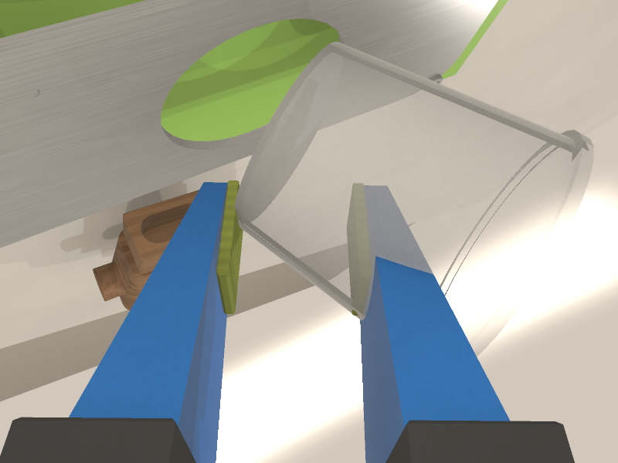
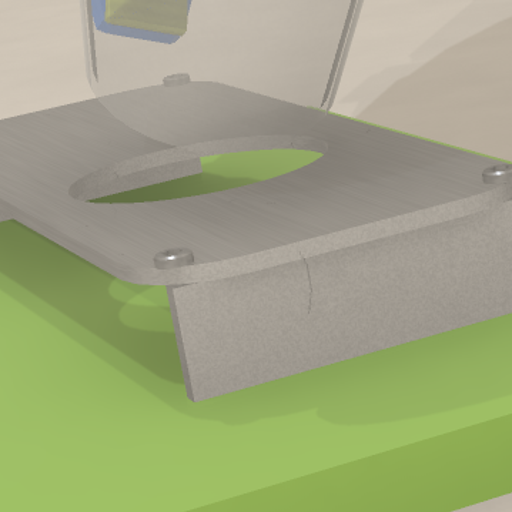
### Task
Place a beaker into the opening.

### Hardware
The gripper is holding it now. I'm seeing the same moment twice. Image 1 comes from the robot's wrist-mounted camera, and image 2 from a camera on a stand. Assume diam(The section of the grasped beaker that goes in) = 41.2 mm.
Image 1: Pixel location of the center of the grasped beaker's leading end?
(289, 138)
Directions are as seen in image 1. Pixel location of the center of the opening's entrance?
(256, 93)
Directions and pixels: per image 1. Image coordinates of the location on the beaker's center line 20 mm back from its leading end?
(375, 187)
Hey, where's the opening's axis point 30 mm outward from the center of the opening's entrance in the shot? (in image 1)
(318, 210)
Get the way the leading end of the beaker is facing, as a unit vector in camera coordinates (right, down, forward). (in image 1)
[-0.86, -0.51, 0.08]
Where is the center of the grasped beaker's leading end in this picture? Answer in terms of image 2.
(212, 70)
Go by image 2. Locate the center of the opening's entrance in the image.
(198, 167)
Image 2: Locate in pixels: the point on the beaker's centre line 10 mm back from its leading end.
(217, 20)
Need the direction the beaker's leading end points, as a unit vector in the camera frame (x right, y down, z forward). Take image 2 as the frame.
[-0.14, 0.69, 0.71]
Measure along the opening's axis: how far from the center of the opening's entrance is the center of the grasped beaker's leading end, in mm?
15.1 mm
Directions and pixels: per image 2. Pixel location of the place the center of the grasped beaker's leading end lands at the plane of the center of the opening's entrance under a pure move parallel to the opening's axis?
(228, 160)
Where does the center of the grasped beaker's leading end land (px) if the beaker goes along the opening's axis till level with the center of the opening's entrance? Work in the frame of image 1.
(258, 78)
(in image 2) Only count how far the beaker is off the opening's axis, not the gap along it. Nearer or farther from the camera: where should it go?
nearer
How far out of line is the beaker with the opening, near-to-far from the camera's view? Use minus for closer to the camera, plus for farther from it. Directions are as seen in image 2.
+1.7 mm
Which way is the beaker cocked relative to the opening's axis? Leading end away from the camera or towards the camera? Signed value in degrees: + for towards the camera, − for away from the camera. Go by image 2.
-30
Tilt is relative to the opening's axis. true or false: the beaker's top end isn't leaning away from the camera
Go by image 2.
true
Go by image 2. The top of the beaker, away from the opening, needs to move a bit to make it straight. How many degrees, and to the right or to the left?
13° to the left
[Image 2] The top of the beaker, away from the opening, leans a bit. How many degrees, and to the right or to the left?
13° to the right
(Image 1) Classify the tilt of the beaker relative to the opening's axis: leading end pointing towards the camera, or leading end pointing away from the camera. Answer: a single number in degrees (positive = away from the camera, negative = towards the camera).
-9
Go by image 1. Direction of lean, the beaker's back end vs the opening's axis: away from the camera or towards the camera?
Away
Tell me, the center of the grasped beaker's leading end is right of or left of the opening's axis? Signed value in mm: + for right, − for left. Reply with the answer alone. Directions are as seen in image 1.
1.8
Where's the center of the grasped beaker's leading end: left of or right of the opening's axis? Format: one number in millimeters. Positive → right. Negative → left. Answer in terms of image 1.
1.8
